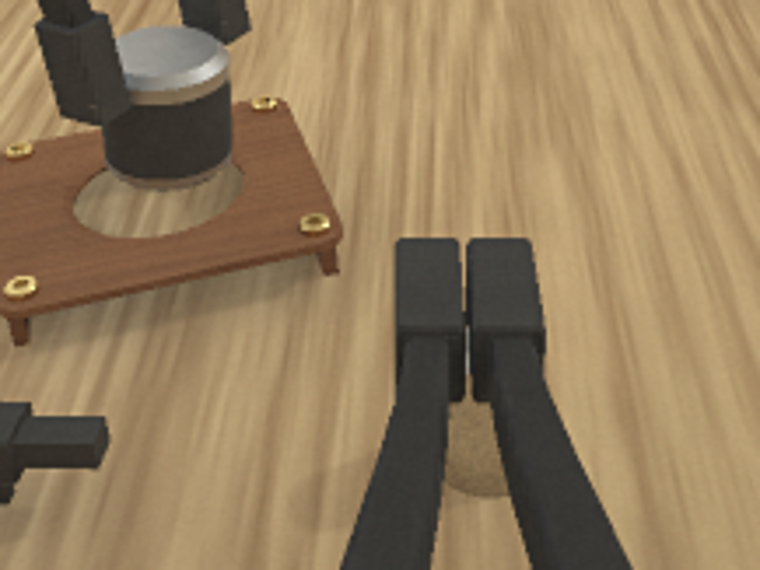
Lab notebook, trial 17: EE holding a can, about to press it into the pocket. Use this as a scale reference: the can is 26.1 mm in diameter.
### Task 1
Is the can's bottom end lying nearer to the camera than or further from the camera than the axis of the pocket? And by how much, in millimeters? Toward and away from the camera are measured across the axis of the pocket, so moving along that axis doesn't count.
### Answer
Nearer, 4.0 mm

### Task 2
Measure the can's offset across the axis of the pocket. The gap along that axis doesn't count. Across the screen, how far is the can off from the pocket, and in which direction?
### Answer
3.3 mm to the right

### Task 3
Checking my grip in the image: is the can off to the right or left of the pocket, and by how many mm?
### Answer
Right, 3.3 mm

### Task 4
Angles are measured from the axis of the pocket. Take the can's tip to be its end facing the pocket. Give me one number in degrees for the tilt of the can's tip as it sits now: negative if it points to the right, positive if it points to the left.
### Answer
+4°

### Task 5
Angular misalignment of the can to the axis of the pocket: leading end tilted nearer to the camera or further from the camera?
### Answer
Further

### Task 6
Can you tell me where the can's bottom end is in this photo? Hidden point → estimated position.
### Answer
[170, 162]

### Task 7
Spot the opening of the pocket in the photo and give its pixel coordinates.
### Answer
[158, 186]

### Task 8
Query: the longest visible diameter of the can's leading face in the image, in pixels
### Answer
108 px

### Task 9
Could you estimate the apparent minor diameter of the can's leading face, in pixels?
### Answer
56 px

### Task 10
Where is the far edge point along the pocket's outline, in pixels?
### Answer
[152, 146]

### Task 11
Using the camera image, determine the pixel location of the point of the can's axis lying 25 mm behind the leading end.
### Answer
[162, 54]

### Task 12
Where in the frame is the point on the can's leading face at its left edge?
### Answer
[116, 168]

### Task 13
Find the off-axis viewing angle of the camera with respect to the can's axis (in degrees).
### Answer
58°

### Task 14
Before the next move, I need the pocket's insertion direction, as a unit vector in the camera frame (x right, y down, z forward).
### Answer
[0.07, 0.91, 0.42]

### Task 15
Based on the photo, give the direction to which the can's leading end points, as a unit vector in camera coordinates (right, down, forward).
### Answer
[-0.02, 0.90, 0.44]

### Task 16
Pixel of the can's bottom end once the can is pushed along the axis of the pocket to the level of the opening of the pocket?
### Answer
[175, 192]

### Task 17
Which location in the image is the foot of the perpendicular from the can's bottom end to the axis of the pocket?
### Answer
[153, 155]

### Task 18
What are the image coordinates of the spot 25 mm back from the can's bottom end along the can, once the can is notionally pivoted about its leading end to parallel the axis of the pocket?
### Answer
[152, 53]

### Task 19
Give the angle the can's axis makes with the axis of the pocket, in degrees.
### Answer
5°
